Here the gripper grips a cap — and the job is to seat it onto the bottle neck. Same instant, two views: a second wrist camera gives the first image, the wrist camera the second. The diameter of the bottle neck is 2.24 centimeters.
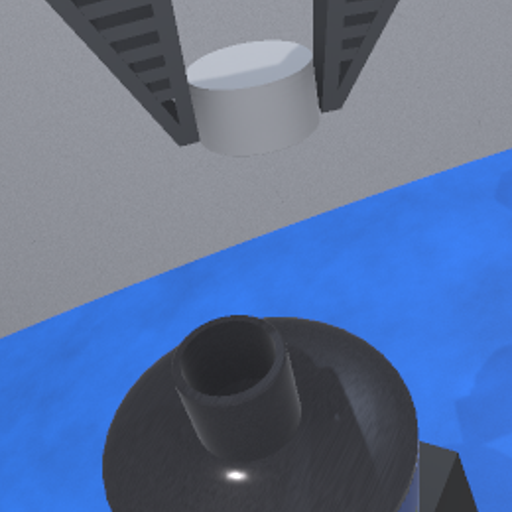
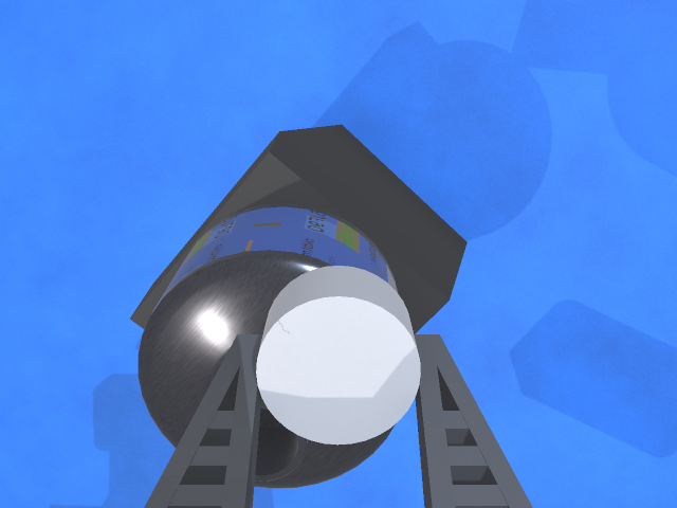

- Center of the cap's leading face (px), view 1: (259, 126)
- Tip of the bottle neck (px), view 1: (227, 356)
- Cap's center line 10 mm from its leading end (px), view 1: (251, 84)
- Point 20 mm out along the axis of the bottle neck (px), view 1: (202, 280)
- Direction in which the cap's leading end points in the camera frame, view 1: [0.12, 0.72, 0.69]
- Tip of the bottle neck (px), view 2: (257, 442)
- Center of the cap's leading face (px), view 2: (338, 334)
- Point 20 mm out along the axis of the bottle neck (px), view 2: (244, 503)
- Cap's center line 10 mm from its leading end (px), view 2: (338, 359)
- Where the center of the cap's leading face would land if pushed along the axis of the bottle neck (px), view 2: (341, 282)
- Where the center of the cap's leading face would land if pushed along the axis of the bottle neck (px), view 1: (276, 209)
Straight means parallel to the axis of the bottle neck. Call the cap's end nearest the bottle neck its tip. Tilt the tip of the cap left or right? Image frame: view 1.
Right
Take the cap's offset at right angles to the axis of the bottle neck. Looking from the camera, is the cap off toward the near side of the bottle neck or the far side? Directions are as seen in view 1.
Far side
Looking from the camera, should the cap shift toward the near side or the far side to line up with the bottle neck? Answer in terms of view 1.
Near side
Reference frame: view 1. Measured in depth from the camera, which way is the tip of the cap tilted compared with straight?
Toward the camera
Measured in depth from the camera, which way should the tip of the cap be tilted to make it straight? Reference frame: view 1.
Away from the camera
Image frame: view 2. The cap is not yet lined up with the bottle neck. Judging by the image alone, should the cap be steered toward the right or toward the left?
Toward the left
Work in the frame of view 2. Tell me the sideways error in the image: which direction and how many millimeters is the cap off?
Right, 12.3 mm
